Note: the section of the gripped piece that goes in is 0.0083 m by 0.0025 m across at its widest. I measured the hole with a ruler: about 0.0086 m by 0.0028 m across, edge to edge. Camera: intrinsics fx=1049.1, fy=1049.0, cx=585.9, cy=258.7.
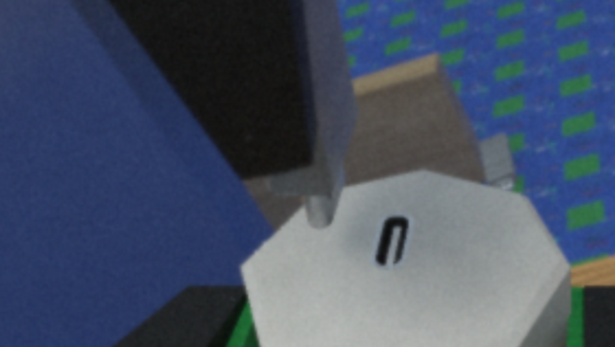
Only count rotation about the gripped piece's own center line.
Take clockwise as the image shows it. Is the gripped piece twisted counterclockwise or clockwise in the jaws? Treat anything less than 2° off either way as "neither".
Clockwise
